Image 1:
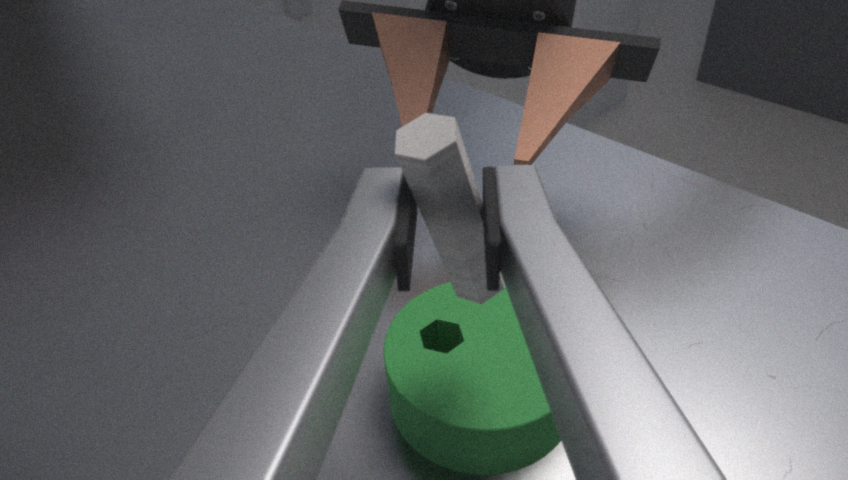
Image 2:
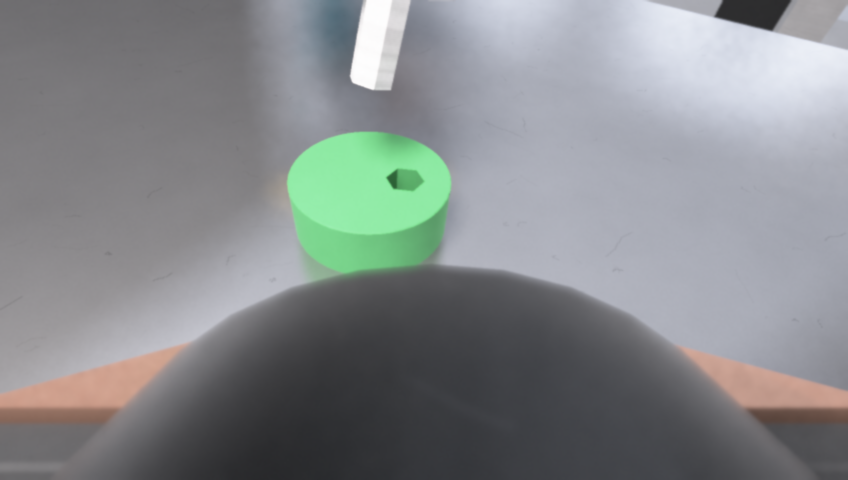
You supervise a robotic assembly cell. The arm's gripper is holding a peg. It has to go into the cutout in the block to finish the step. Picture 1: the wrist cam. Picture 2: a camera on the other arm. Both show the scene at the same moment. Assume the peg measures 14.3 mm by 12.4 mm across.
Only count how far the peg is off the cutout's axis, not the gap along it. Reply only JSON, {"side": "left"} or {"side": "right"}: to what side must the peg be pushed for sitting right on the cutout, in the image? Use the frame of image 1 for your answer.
{"side": "left"}
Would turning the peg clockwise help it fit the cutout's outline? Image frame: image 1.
No.
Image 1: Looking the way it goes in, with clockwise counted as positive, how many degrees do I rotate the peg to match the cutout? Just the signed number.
-13.5
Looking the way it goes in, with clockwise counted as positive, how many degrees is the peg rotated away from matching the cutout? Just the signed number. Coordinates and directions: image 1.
+13.5
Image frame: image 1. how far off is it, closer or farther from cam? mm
closer, 10.8 mm
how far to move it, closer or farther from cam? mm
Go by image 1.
farther, 10.8 mm
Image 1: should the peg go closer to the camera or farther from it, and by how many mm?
farther from the camera, 10.8 mm
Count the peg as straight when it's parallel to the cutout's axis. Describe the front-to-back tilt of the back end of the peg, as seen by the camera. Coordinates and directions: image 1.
Leaning toward the camera
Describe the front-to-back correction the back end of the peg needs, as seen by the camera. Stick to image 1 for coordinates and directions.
Leaning away from the camera
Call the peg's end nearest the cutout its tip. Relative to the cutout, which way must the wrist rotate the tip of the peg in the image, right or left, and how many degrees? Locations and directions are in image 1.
Left, 13.6 degrees
